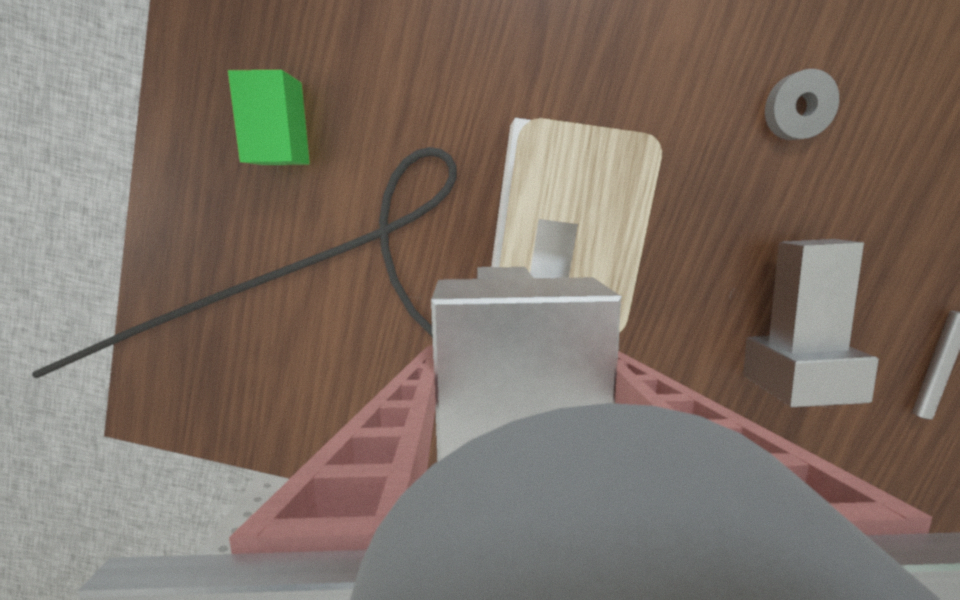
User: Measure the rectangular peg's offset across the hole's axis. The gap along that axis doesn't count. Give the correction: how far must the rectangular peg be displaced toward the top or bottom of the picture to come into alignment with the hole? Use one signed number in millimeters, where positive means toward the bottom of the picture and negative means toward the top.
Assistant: -18.6 mm

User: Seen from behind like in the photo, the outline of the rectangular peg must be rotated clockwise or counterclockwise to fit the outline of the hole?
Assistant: clockwise

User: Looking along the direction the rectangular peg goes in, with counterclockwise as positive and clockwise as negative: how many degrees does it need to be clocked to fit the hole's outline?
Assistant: -8°

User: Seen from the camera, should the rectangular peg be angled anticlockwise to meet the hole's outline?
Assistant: No

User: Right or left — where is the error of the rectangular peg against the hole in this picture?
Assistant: Left

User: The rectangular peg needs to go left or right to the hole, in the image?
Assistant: Right

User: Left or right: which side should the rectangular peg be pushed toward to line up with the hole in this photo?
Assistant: right
